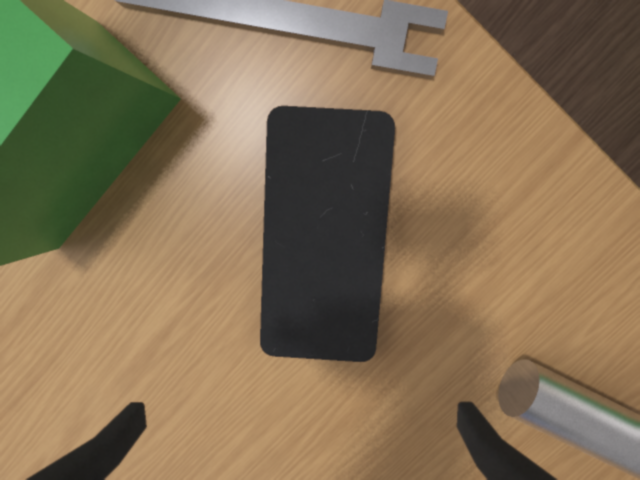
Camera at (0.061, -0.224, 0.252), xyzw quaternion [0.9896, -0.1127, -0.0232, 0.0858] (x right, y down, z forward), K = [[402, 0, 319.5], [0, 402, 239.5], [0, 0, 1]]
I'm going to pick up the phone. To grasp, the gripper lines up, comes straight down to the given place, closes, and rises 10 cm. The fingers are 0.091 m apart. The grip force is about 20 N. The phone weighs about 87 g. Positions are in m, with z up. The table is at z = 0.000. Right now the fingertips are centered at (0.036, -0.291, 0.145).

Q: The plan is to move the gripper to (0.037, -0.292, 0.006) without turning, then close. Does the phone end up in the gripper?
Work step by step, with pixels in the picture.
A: Open fingertips: (247, 283) and (390, 282)
Their height above the table: 0.006 m
Way in: clear.
The fingers overlap it by 0.004 m from their tips.
Width at the pads: 0.075 m
Once gripped, the pads press on it about 5° from head-on.
Weight: about 87 g
Center of mass: (324, 239), 0.028 m horizontally from the middle of where it's gripped
The pads can hold that.
Answer: Yes
